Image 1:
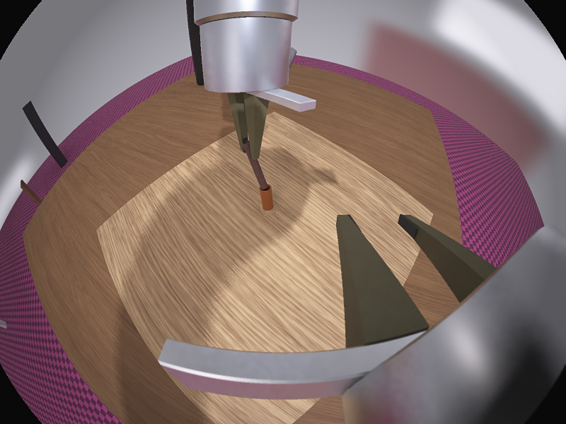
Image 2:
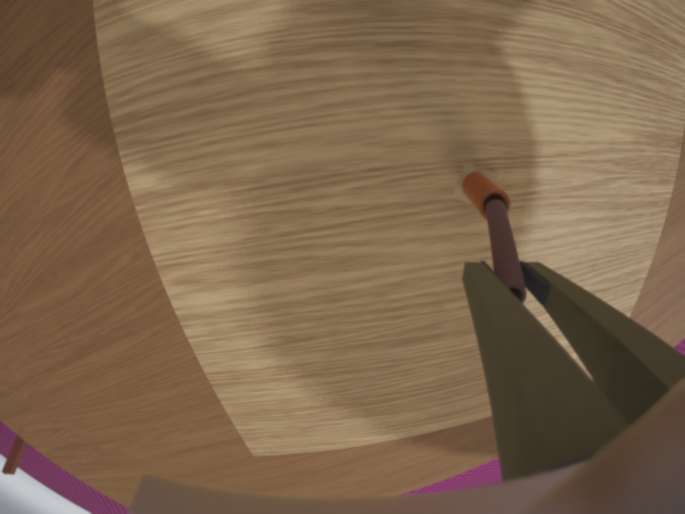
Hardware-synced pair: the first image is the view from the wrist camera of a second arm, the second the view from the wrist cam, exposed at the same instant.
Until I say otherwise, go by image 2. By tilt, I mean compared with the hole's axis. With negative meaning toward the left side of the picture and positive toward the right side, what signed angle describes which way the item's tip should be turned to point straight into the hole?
-12.1°

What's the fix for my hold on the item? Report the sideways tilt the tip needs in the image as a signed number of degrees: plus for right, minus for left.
-12.1°

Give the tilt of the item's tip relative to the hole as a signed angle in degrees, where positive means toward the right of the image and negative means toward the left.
+12.1°

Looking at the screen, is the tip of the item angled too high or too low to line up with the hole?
Too high

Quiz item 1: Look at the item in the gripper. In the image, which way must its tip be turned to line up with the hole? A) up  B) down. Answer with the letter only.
B

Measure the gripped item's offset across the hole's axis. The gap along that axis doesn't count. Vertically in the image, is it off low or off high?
Low
